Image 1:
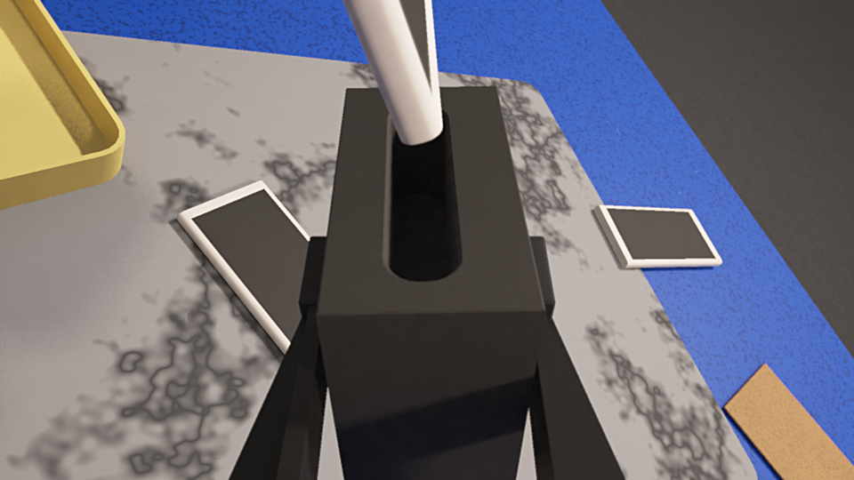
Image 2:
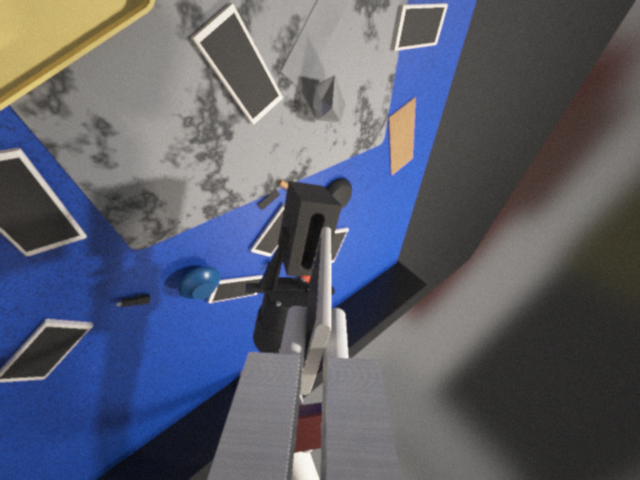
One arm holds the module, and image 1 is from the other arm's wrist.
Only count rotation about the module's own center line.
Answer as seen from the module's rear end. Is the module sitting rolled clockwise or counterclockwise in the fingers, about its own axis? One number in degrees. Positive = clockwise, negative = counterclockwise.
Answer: 10
